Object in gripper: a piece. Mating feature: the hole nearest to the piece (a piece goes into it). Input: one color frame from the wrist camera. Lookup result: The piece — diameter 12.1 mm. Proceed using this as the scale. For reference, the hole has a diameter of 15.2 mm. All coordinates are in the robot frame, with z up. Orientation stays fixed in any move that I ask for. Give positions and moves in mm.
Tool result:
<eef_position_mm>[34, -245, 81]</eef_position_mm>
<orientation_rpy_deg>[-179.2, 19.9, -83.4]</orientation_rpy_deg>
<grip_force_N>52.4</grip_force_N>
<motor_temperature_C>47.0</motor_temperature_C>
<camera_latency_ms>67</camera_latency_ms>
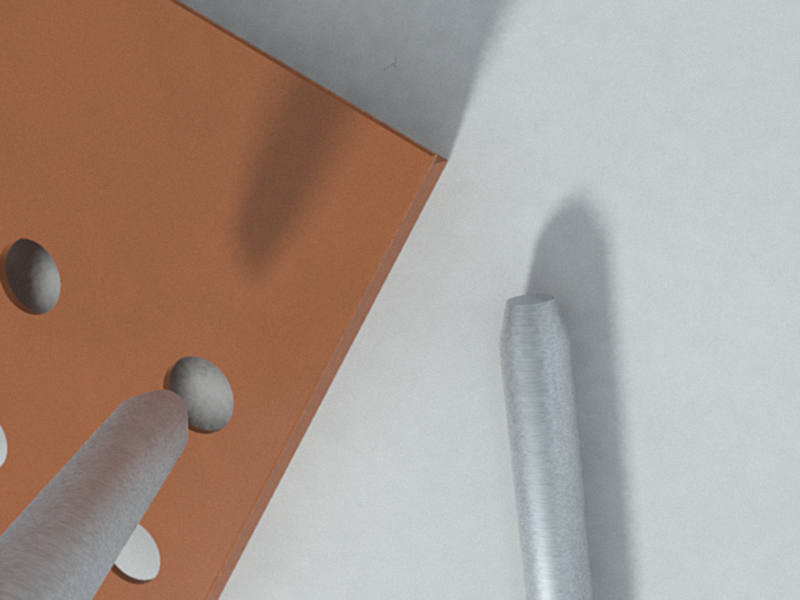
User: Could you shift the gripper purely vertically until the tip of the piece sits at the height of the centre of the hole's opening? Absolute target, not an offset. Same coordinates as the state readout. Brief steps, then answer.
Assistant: Now at [34, -245, 81]
Move by [0, 0, -15]
x: 34 + 0 = 34
y: -245 + 0 = -245
z: 81 - 15 = 66
Answer: [34, -245, 66]
